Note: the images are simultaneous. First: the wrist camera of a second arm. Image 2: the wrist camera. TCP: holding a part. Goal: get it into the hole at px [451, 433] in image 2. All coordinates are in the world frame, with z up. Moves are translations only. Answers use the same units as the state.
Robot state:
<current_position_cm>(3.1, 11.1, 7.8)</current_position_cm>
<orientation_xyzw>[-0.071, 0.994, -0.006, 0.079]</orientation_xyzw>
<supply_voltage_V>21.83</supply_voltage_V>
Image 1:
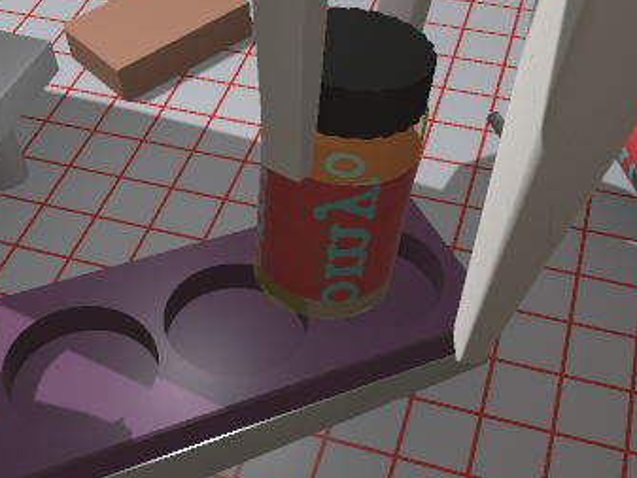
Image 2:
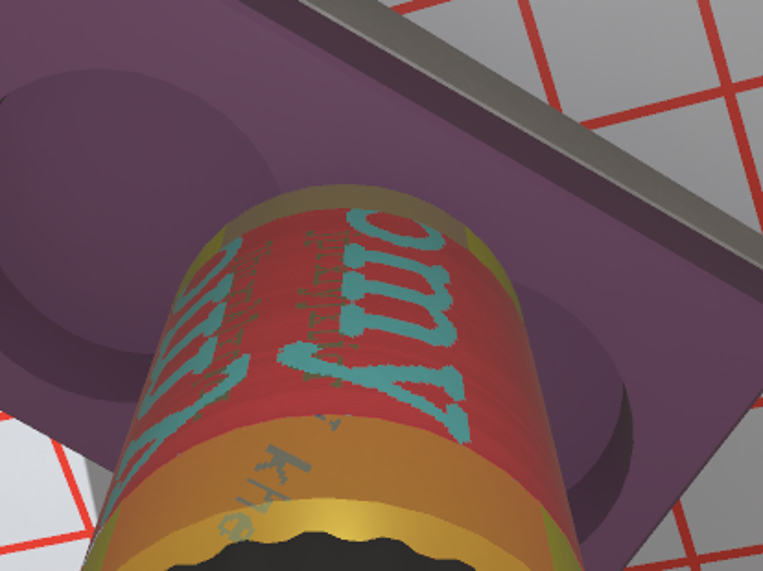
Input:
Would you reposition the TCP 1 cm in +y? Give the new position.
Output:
(3.1, 12.1, 7.8)

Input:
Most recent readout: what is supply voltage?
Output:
21.83 V
